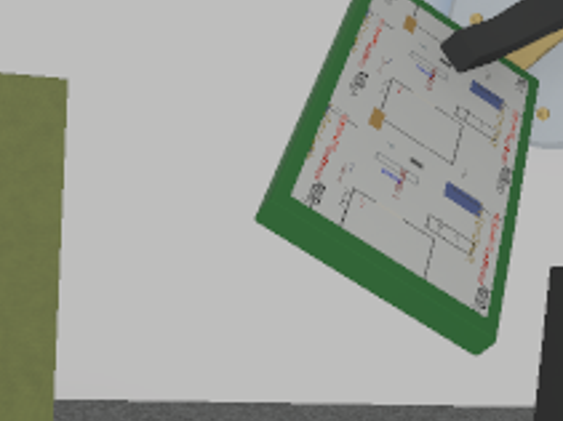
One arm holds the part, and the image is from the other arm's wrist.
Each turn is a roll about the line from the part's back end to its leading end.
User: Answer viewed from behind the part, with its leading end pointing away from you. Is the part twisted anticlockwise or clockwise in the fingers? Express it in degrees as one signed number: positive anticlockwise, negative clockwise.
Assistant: -6.4
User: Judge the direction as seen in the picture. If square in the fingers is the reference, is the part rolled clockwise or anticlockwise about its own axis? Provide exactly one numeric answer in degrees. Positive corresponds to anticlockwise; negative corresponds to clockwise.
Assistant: 6.4
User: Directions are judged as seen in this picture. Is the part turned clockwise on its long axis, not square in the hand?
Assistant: no
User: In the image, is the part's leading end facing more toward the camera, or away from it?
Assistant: toward
